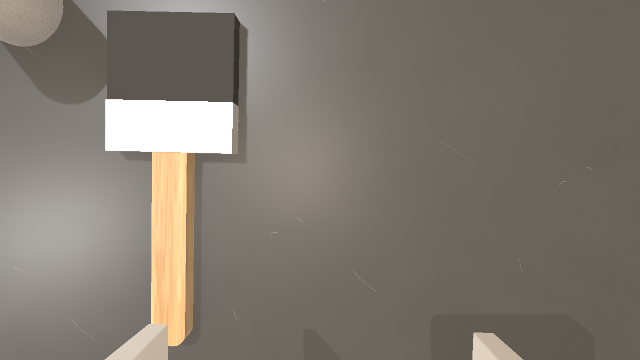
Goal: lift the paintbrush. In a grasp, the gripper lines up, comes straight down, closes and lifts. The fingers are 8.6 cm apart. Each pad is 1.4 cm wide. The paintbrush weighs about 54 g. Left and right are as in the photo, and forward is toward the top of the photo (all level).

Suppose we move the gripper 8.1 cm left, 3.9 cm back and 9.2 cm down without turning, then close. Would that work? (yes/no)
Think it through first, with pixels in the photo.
Open fingertips: [91, 334] and [251, 338]
Their height above the table: 0.8 cm
Way in: clear.
The fingers overlap it by 0.4 cm from their tips.
Width at the pads: 1.7 cm
Once gripped, the pads press on it head-on.
Weight: about 54 g
Center of mass: [174, 139], 10.4 cm horizontally from the middle of where it's gripped
The pads can hold that.
Answer: yes

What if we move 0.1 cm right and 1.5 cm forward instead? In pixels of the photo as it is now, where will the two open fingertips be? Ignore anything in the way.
[171, 297] and [477, 305]

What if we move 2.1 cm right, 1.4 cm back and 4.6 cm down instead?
[266, 326] and [478, 331]

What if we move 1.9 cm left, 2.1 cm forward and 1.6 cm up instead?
[58, 294] and [419, 303]

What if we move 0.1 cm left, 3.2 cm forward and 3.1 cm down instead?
[199, 221] and [436, 227]
